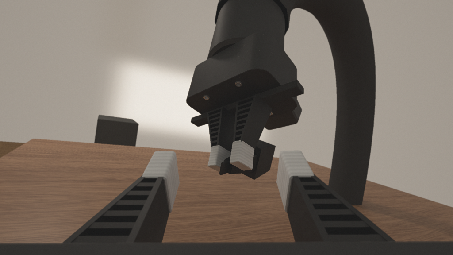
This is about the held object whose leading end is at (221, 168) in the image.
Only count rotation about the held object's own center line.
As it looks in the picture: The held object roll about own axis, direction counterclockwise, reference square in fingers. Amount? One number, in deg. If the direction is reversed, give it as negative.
-29

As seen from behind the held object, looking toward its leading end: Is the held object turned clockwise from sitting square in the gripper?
no
